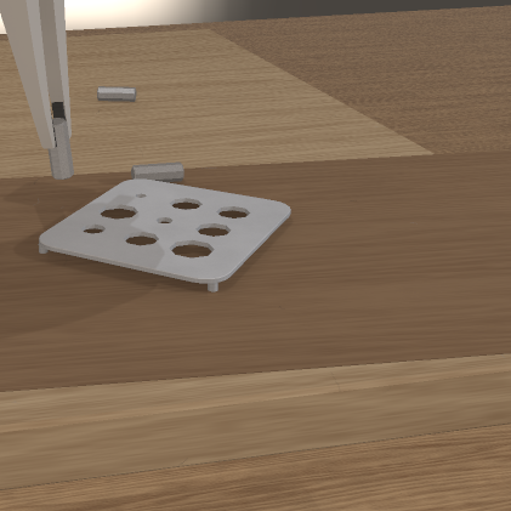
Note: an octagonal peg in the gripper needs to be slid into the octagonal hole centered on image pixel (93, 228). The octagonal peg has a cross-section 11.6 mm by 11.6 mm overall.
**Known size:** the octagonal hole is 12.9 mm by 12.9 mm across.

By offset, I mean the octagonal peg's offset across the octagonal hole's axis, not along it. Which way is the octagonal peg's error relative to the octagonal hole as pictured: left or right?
Left
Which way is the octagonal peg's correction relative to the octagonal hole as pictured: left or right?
Right
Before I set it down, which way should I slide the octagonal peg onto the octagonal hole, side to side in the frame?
Right
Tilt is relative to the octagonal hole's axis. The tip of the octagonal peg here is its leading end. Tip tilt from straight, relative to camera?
6° away from the camera.
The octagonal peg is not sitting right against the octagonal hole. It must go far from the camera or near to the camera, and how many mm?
Near to the camera, by 10 mm.
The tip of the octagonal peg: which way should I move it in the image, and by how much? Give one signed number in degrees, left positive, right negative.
6°
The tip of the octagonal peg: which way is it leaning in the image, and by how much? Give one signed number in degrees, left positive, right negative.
-6°
